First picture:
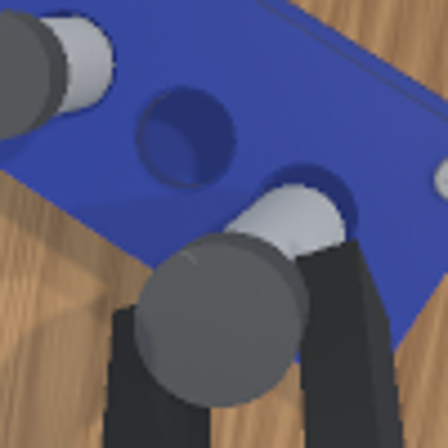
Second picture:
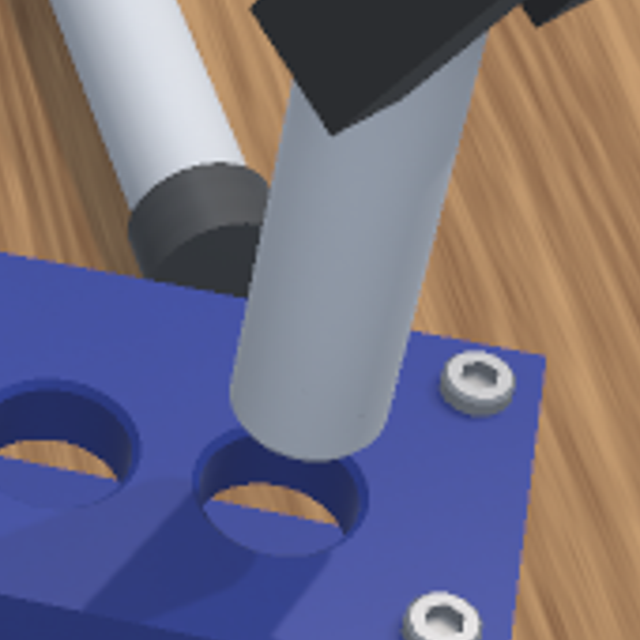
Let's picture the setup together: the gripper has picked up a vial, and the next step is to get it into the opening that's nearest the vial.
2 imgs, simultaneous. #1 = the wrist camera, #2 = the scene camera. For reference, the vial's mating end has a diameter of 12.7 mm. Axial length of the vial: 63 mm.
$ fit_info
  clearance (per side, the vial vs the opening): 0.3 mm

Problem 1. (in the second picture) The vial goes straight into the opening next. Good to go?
No. Shift the vial 0.7 mm to the left. Then slide it straight in.
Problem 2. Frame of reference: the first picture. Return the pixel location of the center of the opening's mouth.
(303,217)
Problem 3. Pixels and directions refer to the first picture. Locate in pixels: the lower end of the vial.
(295,234)
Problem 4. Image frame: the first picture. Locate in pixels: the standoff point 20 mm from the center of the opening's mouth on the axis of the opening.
(283,239)
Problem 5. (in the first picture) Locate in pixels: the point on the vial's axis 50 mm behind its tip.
(237,301)
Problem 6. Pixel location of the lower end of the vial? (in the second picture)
(306,407)
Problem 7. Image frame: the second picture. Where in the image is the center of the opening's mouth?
(280,488)
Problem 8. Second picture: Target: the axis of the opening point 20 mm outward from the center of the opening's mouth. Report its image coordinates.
(315,329)
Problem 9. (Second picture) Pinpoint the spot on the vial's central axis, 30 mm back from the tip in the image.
(368,141)
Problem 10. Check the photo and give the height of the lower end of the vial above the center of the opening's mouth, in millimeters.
11.1 mm
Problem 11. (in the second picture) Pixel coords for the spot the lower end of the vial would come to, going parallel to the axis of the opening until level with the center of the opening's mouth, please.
(287,493)
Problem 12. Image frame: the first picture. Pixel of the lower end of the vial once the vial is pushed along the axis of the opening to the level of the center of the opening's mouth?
(305,222)
